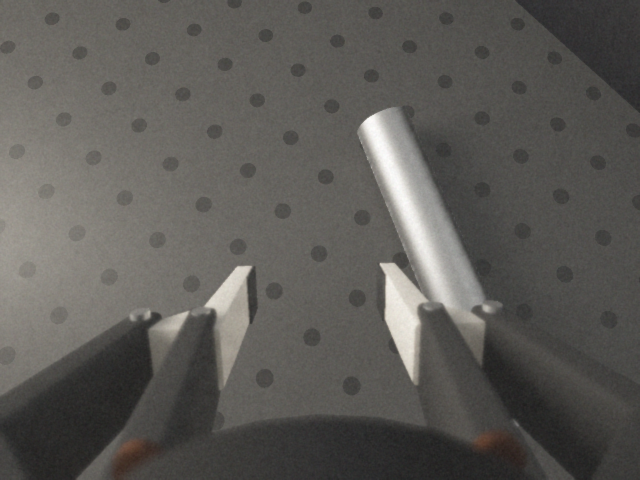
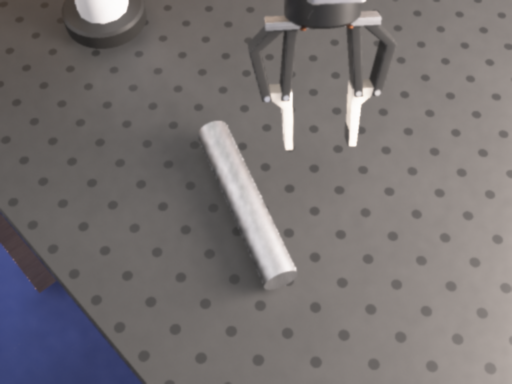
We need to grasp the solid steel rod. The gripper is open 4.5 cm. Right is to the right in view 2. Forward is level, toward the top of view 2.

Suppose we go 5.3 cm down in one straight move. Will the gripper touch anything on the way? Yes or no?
No
